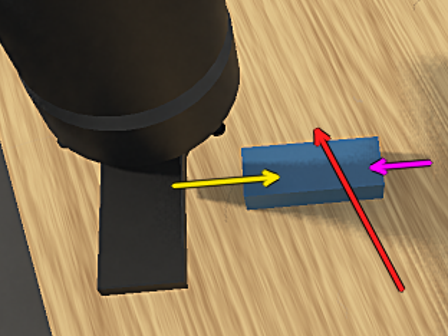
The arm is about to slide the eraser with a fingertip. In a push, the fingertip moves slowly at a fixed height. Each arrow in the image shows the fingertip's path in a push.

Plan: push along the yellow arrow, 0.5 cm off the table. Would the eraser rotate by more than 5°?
No
